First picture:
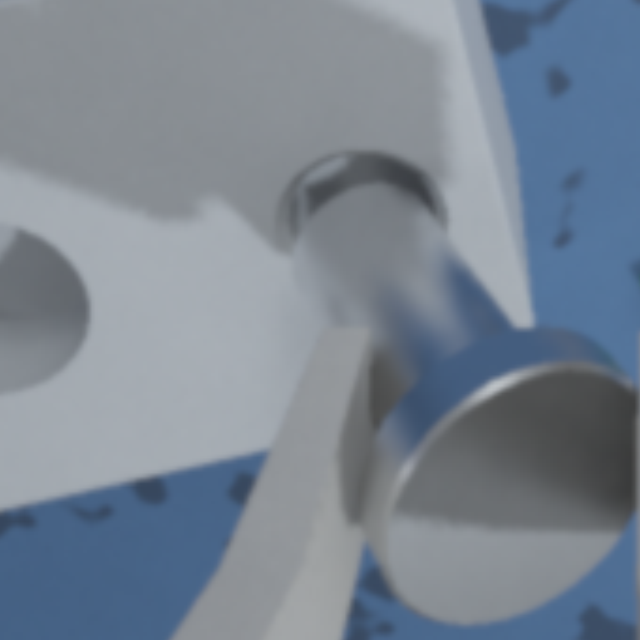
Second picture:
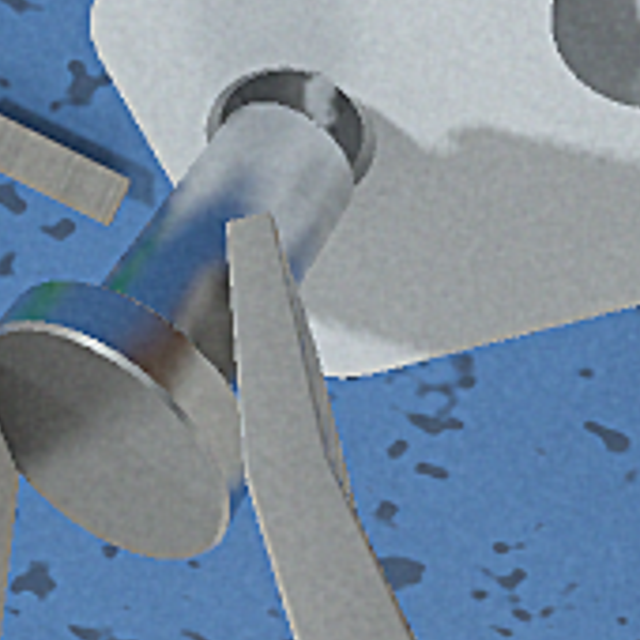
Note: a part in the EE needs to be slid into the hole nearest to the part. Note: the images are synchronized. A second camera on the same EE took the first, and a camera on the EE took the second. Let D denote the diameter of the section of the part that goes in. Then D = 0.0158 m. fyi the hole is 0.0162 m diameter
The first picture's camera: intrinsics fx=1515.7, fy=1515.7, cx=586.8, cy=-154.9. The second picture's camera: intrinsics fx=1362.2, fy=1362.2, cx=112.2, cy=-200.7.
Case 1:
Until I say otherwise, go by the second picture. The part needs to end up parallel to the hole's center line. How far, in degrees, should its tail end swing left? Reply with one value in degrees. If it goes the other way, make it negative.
-22
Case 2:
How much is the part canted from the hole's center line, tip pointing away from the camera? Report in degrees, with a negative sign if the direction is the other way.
-6
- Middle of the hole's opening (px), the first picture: (362, 225)
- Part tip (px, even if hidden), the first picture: (360, 245)
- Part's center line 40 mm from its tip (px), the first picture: (522, 493)
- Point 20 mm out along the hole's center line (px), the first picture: (354, 341)
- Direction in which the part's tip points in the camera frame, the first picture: [-0.47, -0.31, 0.83]
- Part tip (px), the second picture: (288, 159)
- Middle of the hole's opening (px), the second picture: (290, 138)
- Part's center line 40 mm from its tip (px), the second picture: (97, 439)
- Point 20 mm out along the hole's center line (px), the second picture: (280, 261)
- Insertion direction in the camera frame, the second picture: [0.17, -0.38, 0.91]
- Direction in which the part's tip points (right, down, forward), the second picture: [0.52, -0.42, 0.75]
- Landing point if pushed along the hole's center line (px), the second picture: (290, 138)
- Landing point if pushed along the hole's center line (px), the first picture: (362, 225)
